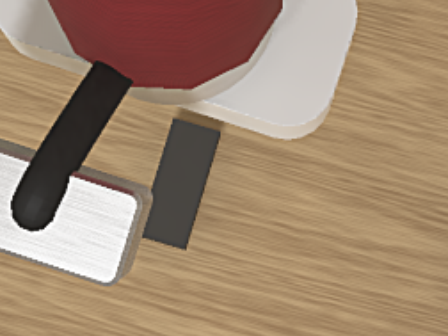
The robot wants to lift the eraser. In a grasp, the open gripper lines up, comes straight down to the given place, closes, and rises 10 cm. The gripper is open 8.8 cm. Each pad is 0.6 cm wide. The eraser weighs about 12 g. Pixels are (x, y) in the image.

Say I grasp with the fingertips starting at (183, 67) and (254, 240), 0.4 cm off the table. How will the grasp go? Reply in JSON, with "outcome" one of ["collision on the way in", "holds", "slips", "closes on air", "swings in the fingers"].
{"outcome": "slips"}
